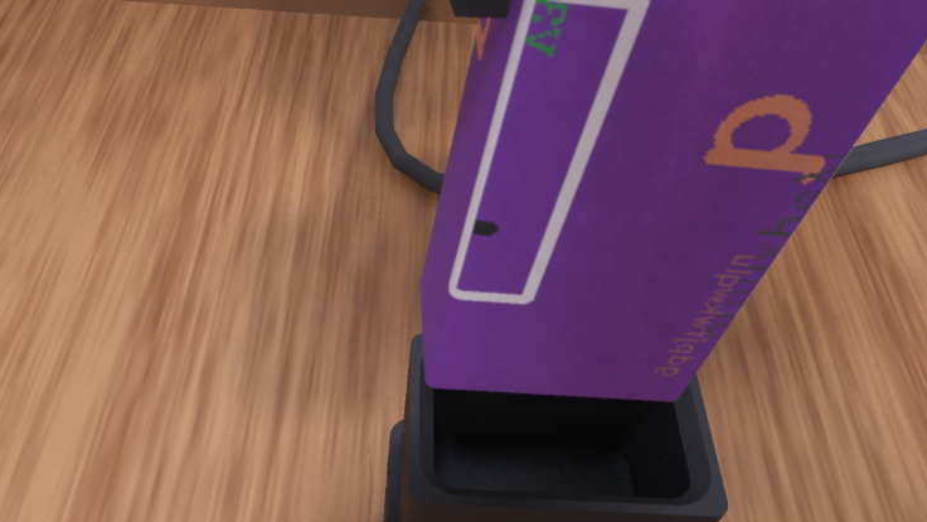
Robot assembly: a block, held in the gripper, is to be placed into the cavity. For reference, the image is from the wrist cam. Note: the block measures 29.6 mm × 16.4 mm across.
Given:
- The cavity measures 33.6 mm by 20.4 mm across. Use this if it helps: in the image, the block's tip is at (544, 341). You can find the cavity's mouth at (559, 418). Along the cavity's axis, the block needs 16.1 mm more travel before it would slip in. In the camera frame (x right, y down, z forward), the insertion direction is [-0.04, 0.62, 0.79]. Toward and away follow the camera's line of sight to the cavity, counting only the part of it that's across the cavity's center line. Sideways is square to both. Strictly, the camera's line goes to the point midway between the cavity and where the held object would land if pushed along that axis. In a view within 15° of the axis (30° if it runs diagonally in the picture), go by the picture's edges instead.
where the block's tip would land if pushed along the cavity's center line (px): (521, 416)

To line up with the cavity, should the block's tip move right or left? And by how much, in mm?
4.8 mm right

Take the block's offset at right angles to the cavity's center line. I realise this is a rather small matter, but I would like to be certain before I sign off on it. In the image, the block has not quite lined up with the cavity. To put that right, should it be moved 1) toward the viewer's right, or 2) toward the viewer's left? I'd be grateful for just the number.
1

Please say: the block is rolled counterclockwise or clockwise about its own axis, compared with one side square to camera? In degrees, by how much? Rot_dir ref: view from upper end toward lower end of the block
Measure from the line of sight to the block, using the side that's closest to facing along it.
25° counterclockwise
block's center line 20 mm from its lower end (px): (596, 219)

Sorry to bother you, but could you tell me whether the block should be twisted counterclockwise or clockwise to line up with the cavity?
Clockwise
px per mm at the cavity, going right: 7.7
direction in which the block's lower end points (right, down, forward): [-0.12, 0.61, 0.78]
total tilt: 5°
